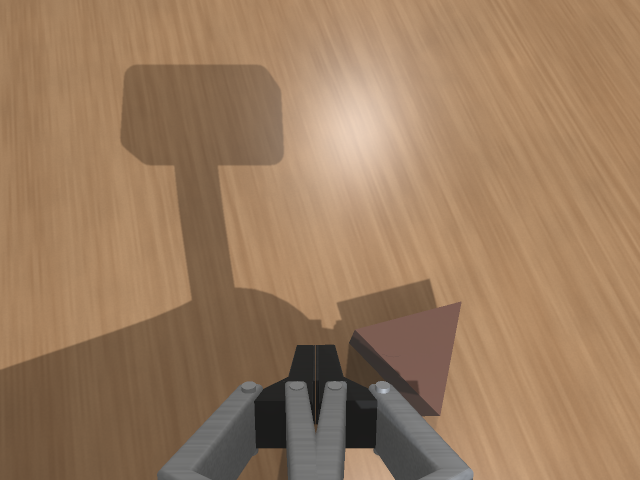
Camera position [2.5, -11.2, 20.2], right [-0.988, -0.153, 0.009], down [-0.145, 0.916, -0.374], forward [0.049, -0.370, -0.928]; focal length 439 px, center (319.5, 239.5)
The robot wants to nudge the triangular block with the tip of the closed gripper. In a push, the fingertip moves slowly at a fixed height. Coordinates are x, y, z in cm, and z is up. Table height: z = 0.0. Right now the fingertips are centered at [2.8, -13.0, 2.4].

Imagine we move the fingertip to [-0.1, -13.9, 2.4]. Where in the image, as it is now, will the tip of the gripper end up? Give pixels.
[389, 354]

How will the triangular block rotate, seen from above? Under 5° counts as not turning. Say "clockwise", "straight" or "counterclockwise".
clockwise

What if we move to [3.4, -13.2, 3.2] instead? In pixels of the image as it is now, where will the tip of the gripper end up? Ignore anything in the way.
[300, 355]

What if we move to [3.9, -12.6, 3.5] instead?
[285, 368]
